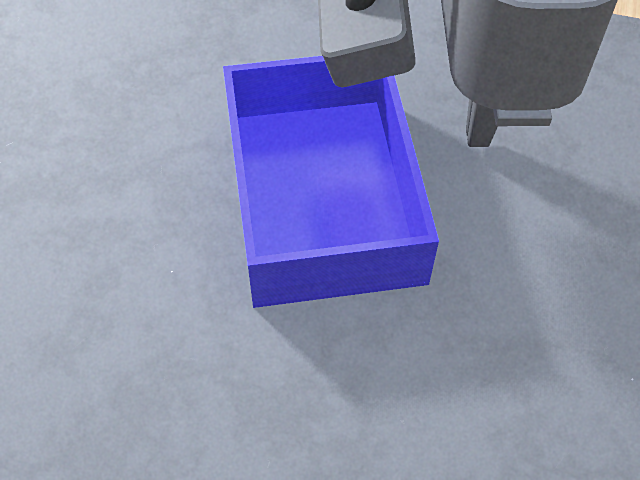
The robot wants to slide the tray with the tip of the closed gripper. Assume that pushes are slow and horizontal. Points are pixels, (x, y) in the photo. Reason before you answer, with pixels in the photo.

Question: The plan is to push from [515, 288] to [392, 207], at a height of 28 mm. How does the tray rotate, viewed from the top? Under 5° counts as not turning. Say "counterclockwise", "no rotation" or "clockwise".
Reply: Center of mass: [323, 179]
The line of the push goes through the center of mass.
The fingertip meets that side 48° from head-on, so it slides along it, and the force ends up left of the center of mass.
That turns it clockwise.
Answer: clockwise
